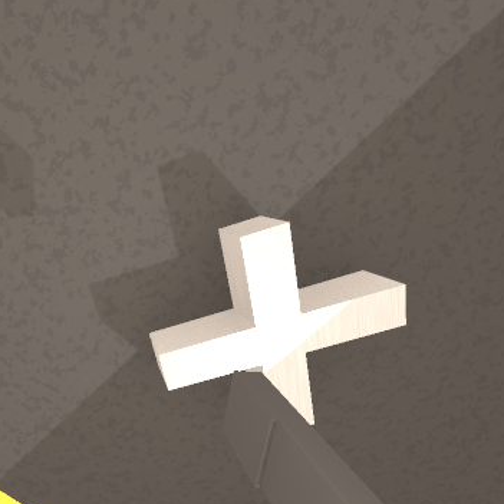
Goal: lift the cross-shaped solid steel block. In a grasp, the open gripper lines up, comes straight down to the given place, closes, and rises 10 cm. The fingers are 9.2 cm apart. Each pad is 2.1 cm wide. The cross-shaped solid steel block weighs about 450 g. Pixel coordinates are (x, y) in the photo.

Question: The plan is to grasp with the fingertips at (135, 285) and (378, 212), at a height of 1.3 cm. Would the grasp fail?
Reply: No
